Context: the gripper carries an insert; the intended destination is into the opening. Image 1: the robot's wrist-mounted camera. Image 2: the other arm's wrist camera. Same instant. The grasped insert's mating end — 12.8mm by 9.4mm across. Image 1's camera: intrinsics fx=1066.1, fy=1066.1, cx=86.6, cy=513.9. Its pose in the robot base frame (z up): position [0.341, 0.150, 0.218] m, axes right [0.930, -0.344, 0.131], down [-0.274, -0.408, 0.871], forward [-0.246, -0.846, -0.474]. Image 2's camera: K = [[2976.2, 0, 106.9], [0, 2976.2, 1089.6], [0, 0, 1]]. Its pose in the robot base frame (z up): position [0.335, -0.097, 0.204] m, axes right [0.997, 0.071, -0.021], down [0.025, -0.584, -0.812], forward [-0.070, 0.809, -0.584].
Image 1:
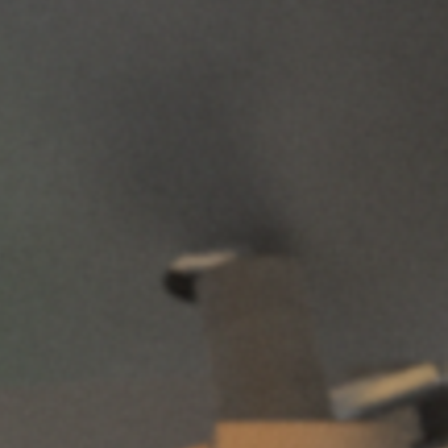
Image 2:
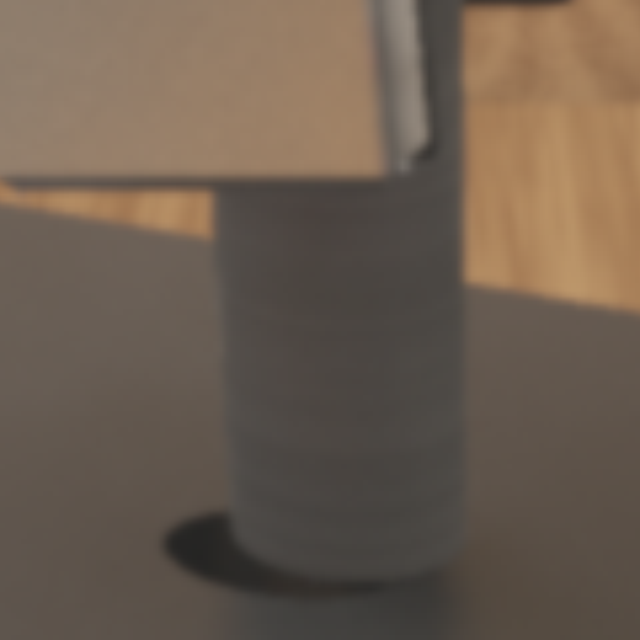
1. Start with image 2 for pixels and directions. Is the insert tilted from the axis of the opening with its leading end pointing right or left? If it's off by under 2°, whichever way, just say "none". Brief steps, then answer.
Leading end at (348, 542)
10 mm back along its center line: (342, 374)
If it were straight, that would be at (353, 362)
The difference has a component of 11.0 px left
At about 19.73 px/mm, that's 11.0 / 19.73 = 0.6 mm
Its back end leans asin(0.6 / 10) = 3° that way, so its leading end points right
=> Right
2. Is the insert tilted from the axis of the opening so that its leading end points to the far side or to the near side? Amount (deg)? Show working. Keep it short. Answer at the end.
If it were straight, the insert would be seen about 65° from end-on
It's seen about 57° from end-on
Its back end leans 65 - 57 = 8° to the near side, so its leading end points to the far side
=> Far side, 8°
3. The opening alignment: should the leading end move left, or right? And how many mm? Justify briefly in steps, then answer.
Leading end at (348, 542), opening at (283, 552)
Gap along the axis ≈ 0.7 mm
Pushed straight in, it lands at (348, 555)
Its miss has a component of 64.4 px right
Scale that way ≈ 18.85 px/mm
Offset = 64.4 / 18.85 = 3.4 mm
=> Left, 3.4 mm
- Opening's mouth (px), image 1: (218, 276)
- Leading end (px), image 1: (247, 272)
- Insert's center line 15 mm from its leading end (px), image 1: (270, 384)
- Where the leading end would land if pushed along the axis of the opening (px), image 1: (246, 268)
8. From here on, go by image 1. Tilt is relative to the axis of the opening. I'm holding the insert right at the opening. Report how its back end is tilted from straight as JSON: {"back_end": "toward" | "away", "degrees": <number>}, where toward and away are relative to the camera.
{"back_end": "away", "degrees": 8}
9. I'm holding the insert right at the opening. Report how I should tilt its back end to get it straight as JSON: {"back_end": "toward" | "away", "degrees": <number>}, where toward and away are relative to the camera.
{"back_end": "toward", "degrees": 8}
